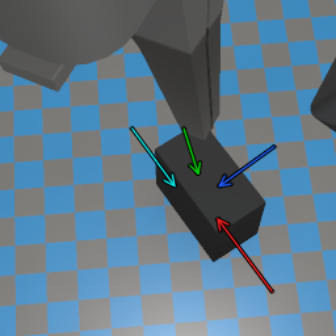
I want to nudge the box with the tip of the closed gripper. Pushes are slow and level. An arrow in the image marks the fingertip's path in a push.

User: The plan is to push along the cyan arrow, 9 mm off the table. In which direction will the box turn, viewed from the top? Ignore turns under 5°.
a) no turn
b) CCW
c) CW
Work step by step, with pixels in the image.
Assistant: The push goes from (132, 128) to (174, 185).
In the image, it goes mostly down.
The center of mass is at (207, 192). Projected to the push's height, it's at (206, 203).
The push's line passes left of the center of mass.
Pushing down, left of the center of mass, turns it counterclockwise.
Answer: b
